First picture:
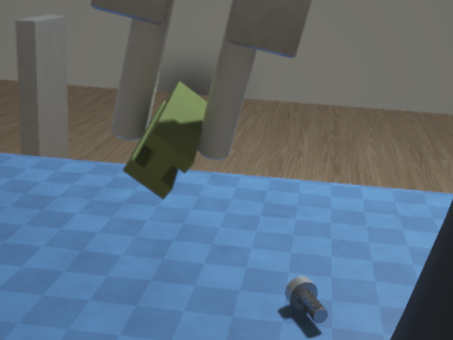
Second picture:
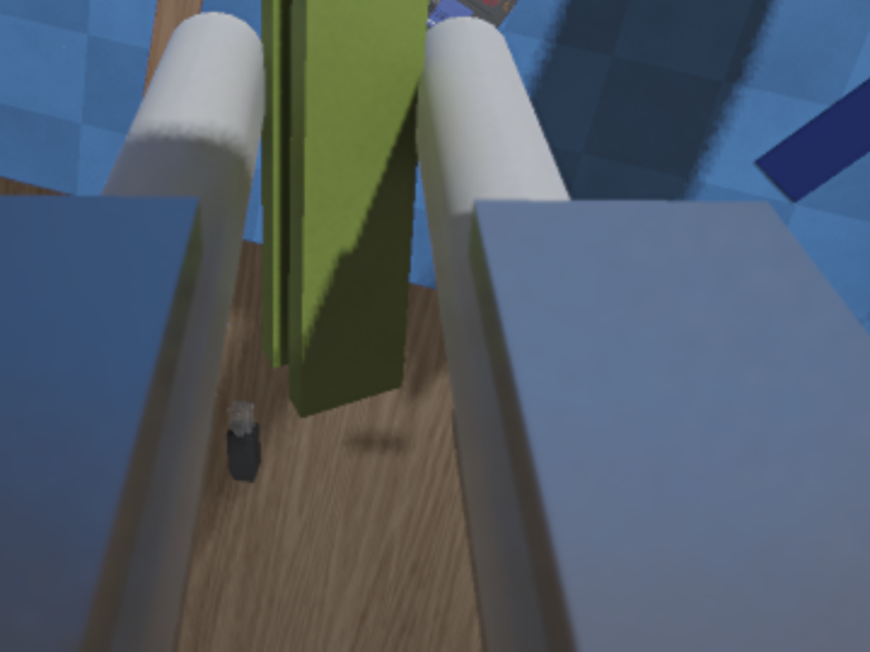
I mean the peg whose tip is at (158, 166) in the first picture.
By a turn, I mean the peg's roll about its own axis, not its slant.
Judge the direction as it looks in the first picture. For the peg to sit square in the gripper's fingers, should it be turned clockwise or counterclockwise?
Counterclockwise
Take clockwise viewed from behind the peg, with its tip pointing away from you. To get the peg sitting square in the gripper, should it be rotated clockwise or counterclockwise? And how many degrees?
24.4° clockwise
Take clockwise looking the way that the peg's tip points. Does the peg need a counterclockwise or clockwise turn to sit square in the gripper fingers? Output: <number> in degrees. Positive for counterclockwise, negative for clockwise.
-24.4
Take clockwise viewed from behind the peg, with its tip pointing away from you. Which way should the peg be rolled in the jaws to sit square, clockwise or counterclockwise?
Clockwise
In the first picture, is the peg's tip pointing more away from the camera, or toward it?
Toward
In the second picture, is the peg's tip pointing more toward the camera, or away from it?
Away
